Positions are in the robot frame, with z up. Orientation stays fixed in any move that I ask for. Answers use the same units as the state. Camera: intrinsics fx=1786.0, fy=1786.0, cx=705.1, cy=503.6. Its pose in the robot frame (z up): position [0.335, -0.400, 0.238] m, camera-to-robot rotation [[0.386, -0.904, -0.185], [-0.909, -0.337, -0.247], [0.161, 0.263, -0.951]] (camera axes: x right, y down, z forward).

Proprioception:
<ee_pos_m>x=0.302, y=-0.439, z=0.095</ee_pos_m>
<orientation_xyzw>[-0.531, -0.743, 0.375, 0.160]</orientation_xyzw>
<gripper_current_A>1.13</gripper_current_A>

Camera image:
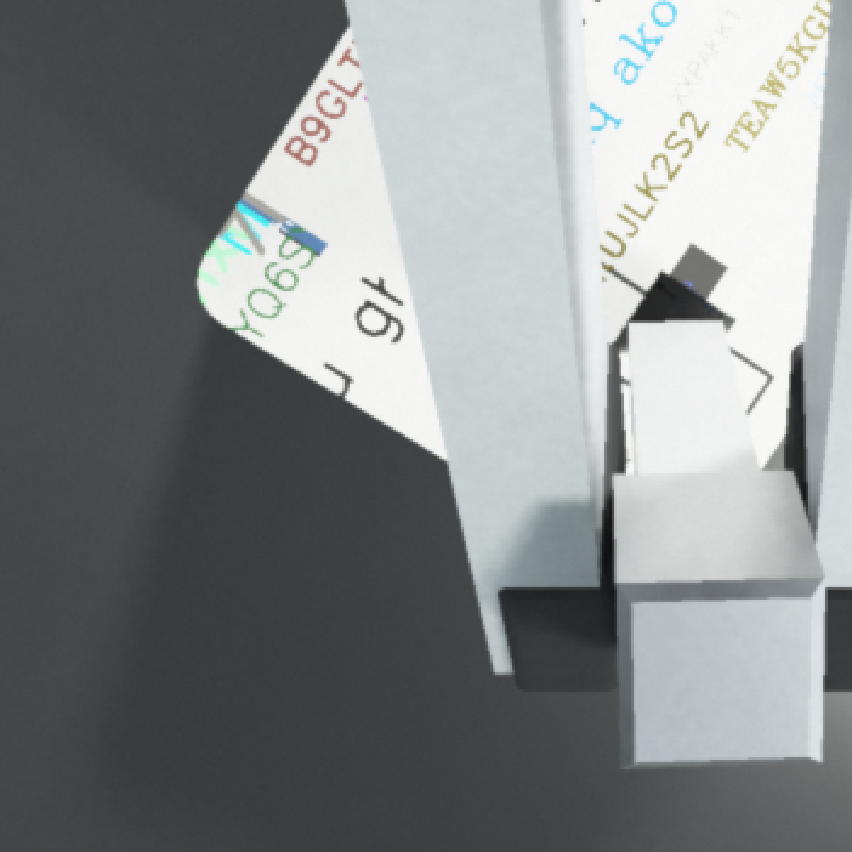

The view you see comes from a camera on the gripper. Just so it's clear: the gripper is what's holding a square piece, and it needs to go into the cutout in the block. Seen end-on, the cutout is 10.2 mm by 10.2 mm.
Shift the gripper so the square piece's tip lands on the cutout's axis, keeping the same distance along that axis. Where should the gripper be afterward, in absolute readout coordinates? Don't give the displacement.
x=0.304, y=-0.440, z=0.095
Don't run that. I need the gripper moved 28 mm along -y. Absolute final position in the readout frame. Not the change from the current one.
x=0.302, y=-0.467, z=0.095
